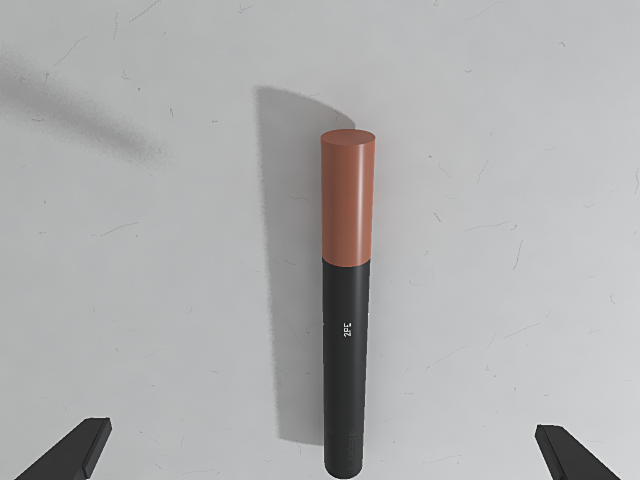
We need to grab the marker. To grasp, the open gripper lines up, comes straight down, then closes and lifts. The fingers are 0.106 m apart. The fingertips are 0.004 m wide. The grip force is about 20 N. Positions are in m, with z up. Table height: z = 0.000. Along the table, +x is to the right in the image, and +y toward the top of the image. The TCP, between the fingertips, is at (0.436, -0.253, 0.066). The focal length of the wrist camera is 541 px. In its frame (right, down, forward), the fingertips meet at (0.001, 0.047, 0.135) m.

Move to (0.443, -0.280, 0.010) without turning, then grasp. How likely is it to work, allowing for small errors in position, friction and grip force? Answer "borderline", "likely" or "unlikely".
borderline
